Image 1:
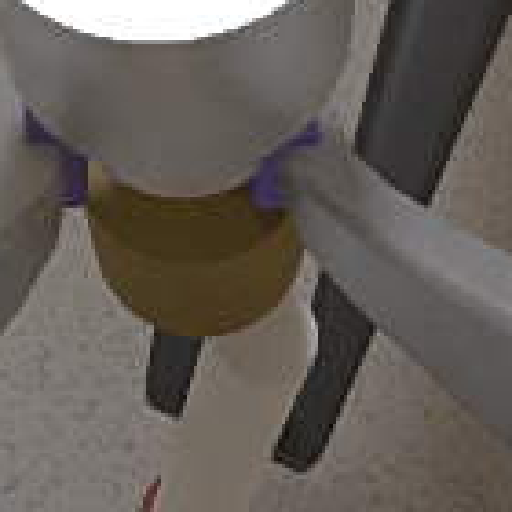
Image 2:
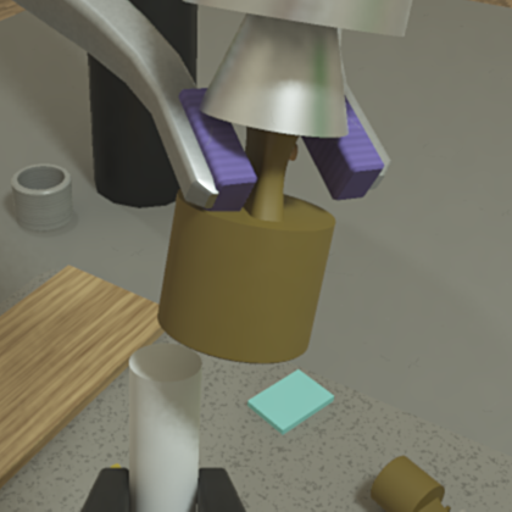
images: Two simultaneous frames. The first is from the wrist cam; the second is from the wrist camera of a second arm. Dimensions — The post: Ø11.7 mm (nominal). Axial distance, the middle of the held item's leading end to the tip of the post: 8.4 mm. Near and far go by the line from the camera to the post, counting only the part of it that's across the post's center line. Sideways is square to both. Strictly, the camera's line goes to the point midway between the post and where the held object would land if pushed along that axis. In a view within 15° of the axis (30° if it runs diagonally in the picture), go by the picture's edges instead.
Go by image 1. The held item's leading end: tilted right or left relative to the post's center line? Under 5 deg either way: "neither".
Right
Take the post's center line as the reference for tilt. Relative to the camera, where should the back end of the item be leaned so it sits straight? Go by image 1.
Away from the camera
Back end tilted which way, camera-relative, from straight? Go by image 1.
Toward the camera.
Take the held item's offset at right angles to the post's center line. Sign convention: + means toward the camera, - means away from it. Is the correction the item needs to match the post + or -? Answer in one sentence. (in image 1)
The correction is +.
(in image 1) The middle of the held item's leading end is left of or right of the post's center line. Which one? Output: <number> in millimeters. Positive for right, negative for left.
-10
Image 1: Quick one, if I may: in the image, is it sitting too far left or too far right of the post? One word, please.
left
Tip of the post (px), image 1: x=264, y=329
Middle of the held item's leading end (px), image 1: x=198, y=226
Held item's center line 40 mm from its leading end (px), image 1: x=177, y=44
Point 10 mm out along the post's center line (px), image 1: x=278, y=290
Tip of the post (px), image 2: x=165, y=361
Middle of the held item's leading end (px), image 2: x=232, y=329
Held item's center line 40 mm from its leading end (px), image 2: x=282, y=67
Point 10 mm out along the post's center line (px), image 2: x=166, y=306
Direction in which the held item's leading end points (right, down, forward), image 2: [-0.15, 0.95, 0.27]
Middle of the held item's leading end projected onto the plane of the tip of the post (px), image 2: x=229, y=376
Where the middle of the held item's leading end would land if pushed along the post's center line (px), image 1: x=189, y=259
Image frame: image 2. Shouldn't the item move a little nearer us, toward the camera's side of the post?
No
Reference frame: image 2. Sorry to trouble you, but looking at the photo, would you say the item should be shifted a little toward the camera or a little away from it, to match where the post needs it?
away
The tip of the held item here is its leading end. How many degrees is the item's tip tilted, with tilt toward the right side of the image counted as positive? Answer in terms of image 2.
-8°
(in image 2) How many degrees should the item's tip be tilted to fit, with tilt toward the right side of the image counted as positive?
8°
